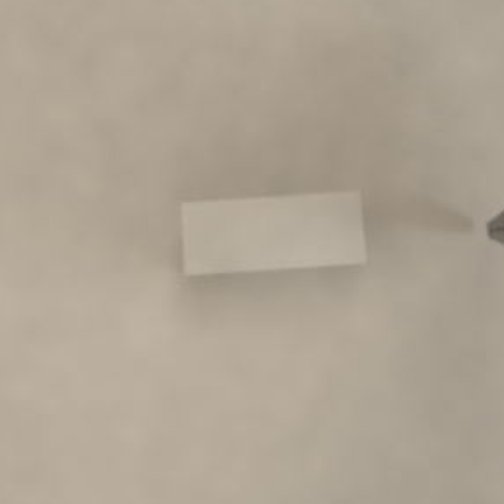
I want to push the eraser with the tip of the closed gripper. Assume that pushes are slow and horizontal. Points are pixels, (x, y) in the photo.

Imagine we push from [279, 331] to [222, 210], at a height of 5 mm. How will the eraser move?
It slides, and turns clockwise by about 40° (seen from above).
